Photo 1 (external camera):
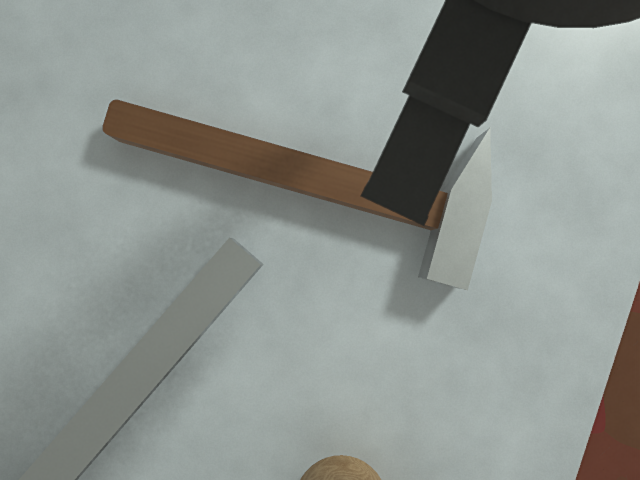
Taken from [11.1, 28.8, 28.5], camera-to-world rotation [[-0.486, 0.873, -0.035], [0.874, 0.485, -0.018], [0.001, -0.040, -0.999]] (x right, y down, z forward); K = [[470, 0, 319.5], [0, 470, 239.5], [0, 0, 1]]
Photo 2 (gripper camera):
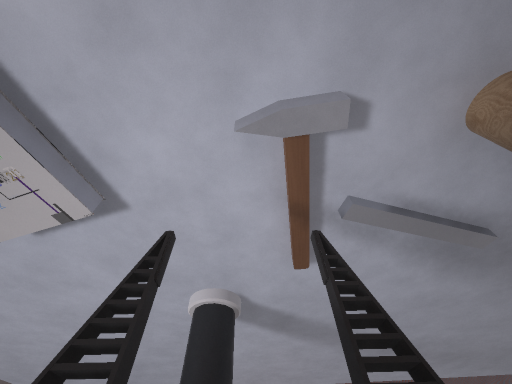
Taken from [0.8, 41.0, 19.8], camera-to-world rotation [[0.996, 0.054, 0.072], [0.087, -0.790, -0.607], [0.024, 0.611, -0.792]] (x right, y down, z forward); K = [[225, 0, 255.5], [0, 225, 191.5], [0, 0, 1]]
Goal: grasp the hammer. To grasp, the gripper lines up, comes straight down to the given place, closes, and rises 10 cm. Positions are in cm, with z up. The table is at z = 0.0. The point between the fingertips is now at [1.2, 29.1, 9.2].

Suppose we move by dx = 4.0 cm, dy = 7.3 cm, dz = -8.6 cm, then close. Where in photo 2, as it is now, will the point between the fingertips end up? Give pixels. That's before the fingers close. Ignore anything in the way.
[299, 95]

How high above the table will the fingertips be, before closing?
0.7 cm

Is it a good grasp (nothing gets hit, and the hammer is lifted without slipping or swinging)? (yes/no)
no

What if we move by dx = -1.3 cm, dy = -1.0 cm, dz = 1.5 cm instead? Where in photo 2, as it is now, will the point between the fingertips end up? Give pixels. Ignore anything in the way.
[222, 260]

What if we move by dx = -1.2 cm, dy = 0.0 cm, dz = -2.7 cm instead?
[228, 207]

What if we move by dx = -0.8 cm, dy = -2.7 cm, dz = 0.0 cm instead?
[230, 257]

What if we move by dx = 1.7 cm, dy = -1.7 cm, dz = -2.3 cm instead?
[264, 227]

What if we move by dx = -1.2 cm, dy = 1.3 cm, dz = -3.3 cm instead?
[229, 189]

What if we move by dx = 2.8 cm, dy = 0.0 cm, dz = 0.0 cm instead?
[283, 235]

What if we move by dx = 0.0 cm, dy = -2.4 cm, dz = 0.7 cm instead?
[241, 264]

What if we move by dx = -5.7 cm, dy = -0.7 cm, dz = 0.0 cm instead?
[161, 237]
